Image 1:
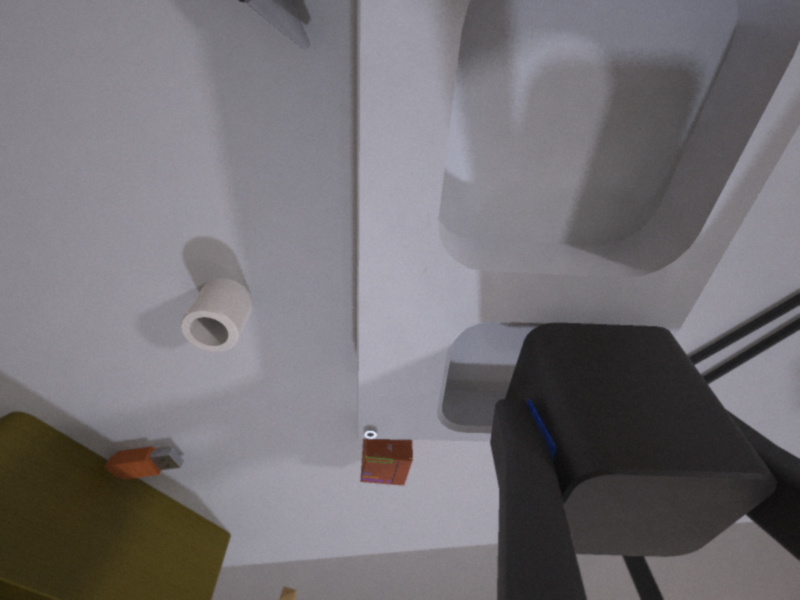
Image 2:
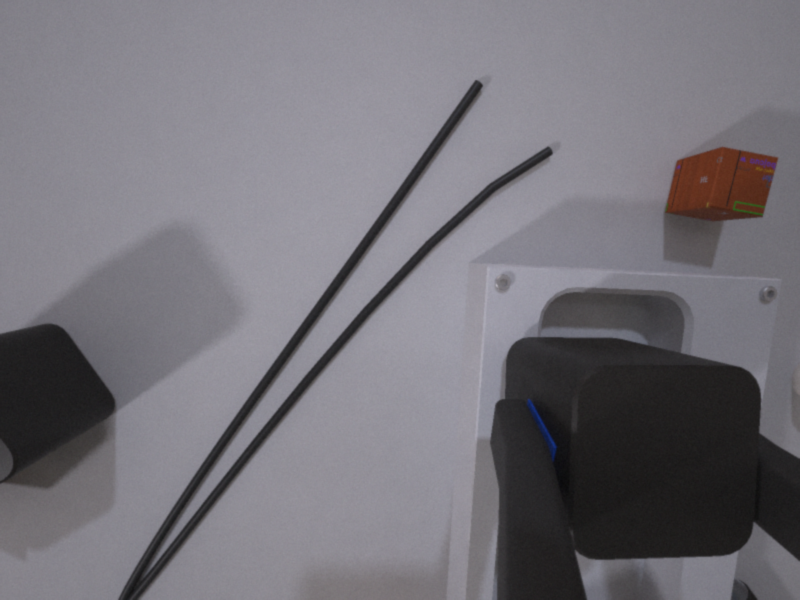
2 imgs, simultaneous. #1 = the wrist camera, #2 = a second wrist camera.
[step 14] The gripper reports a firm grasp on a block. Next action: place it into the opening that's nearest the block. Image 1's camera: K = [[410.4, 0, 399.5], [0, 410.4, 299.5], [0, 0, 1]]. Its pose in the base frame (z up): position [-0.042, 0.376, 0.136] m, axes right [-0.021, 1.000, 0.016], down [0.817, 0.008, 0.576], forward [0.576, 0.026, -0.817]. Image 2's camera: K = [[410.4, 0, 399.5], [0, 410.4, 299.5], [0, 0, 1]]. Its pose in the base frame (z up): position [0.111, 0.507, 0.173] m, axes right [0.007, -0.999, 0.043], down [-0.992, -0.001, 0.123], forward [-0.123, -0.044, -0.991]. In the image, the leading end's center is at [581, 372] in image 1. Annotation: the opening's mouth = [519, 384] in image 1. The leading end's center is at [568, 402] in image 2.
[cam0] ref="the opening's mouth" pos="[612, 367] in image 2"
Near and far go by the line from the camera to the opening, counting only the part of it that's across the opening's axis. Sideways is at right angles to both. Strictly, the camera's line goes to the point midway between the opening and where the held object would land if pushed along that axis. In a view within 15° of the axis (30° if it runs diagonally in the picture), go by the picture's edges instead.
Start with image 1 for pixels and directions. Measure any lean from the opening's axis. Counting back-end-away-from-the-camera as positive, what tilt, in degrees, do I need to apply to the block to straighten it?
-3.0 degrees
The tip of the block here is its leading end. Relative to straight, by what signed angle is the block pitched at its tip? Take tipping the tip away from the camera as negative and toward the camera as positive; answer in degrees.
+3.0°
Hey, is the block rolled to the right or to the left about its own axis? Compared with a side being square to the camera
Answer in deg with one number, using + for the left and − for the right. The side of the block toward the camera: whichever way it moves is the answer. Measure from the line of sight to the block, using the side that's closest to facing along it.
-31.5
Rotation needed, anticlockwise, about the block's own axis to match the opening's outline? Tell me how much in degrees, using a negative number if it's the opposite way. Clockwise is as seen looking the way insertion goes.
-1.3
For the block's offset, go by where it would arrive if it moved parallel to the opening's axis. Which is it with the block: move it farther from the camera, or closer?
Move it farther from the camera, 1.6 mm.
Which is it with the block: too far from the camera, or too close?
Too close to the camera, 1.6 mm.
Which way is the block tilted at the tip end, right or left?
Right
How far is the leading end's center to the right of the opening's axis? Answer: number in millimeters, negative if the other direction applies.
+21.0
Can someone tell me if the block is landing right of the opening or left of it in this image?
It's landing right of it.
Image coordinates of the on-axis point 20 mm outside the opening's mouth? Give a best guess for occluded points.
[535, 430]
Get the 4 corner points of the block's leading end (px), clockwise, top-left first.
[531, 321], [677, 327], [621, 414], [502, 409]
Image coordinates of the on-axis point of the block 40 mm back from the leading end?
[630, 488]
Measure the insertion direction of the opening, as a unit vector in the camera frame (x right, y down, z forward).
[-0.02, -0.58, 0.82]
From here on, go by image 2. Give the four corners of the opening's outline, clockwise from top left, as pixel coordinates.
[546, 291], [692, 297], [673, 438], [534, 435]
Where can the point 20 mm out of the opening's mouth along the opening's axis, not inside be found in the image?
[647, 385]
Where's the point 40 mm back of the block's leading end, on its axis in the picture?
[644, 449]
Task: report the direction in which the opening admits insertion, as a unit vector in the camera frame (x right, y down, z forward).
[-0.04, -0.12, 0.99]
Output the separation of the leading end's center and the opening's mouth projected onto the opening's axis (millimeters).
5.1 mm
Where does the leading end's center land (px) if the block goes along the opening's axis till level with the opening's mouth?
[562, 397]
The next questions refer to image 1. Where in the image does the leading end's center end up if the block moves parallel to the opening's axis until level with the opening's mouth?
[575, 362]
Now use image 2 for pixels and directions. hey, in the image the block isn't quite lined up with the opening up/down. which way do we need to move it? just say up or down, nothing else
up
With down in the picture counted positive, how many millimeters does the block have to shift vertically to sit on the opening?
-19.1 mm
